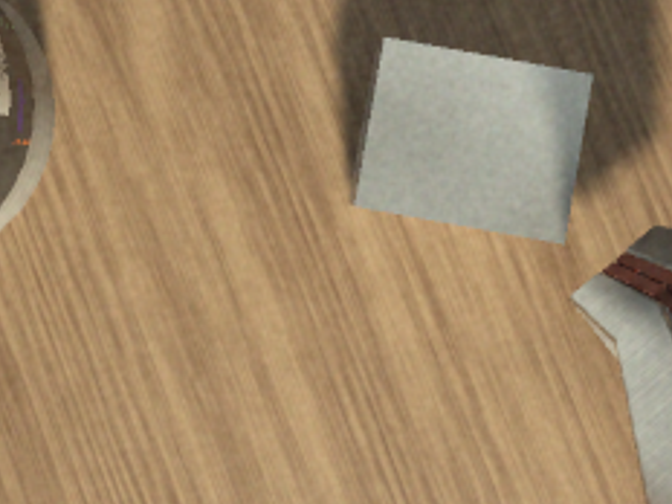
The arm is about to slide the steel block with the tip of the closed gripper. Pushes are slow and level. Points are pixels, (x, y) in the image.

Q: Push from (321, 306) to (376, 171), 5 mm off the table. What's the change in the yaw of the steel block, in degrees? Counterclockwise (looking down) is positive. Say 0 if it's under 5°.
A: -35

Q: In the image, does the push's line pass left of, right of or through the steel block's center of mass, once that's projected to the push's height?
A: Left of it

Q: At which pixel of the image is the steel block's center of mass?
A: (463, 142)
